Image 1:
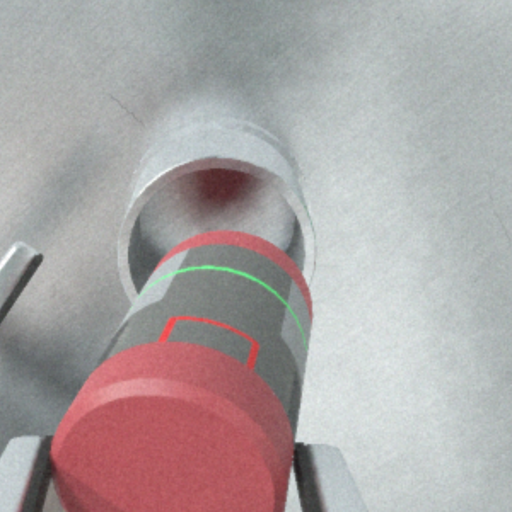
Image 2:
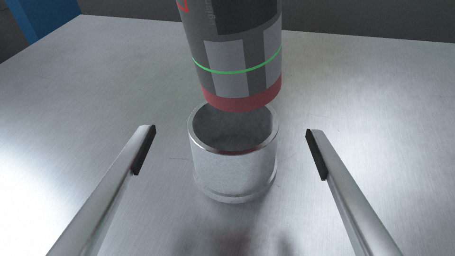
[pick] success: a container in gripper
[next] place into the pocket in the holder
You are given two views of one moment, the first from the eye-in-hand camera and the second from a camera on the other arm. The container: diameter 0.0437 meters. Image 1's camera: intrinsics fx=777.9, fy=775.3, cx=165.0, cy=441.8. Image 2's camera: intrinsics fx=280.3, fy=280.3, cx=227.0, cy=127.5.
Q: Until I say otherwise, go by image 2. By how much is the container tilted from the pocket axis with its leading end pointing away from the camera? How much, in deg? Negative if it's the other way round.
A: 6

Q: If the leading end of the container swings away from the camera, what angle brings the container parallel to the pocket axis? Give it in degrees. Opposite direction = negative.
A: -6

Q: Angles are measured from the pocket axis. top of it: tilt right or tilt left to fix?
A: right

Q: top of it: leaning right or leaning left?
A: left

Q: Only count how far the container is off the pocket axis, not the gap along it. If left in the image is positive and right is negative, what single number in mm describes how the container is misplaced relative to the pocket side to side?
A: -5.5 mm

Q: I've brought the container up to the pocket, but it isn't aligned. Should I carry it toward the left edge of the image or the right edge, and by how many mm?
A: The left edge, 5.5 mm

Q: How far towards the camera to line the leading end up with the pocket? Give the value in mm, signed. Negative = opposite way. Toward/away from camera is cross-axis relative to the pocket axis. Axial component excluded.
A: -1.2

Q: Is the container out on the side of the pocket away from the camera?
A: No
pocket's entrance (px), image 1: (215,259)
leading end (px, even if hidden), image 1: (228,309)
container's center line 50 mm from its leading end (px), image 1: (193,406)
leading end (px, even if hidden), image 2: (241,86)
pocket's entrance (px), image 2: (233,120)
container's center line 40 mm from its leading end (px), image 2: (232,18)
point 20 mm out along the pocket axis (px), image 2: (232,94)
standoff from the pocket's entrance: 26.8 mm
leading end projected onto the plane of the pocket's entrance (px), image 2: (241,122)
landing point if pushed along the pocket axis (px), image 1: (228,273)
